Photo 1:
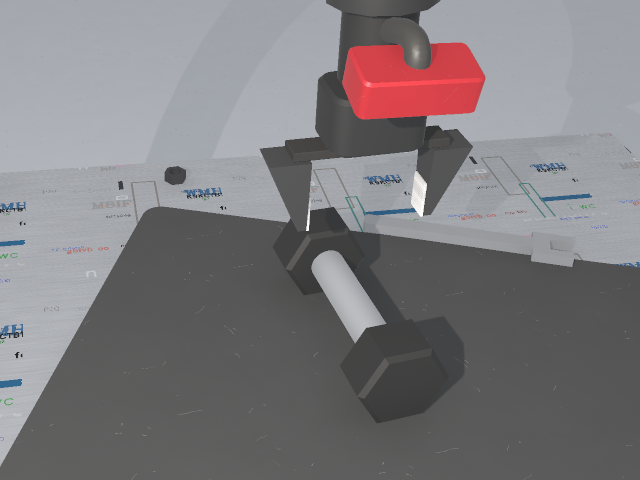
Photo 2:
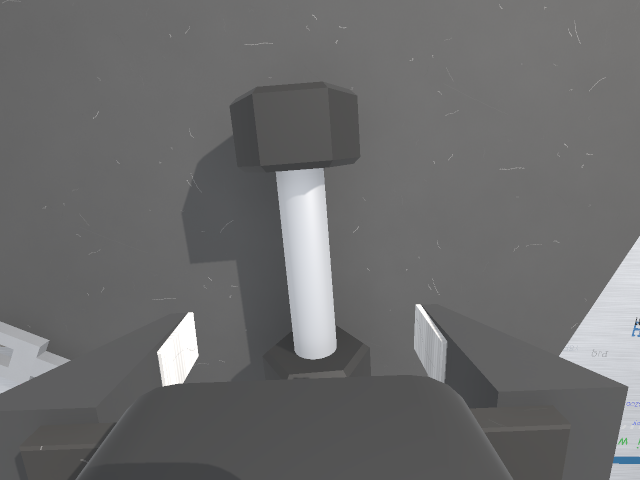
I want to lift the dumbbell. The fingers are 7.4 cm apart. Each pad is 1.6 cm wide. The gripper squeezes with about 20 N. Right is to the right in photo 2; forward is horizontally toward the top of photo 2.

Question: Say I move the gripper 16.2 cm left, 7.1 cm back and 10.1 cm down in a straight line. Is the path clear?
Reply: No
